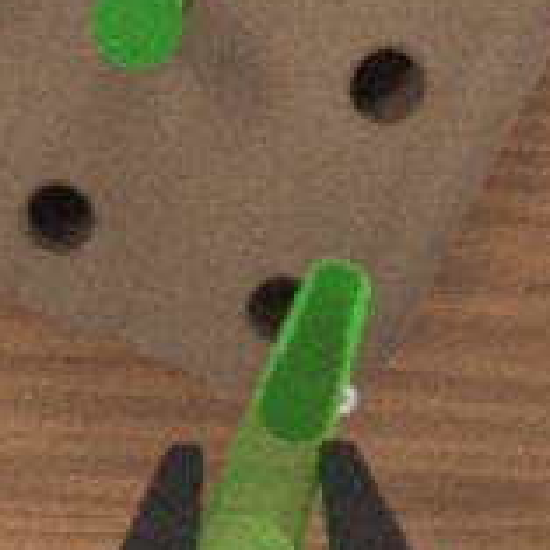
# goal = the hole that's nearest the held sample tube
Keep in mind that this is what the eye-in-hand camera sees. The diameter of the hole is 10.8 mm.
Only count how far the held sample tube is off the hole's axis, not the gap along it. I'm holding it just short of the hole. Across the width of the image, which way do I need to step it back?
To the left.

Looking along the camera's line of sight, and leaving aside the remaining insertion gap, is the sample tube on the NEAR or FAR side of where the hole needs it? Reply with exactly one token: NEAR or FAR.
NEAR

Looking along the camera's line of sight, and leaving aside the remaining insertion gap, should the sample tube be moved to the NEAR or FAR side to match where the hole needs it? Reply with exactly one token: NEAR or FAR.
FAR

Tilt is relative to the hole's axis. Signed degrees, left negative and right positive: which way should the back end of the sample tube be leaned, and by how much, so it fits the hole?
+11°

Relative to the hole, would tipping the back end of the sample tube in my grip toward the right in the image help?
Yes
